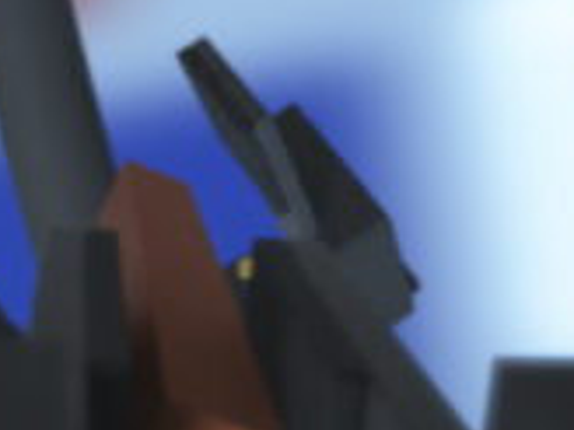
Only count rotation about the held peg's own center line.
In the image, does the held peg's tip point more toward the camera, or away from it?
Away
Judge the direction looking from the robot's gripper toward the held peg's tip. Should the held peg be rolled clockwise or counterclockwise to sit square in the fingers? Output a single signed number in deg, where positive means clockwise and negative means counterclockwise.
-20
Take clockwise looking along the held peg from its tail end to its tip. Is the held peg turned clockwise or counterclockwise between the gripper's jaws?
Clockwise
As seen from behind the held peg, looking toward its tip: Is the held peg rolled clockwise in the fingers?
Yes
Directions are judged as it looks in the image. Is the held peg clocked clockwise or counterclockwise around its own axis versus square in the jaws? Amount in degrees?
20° clockwise
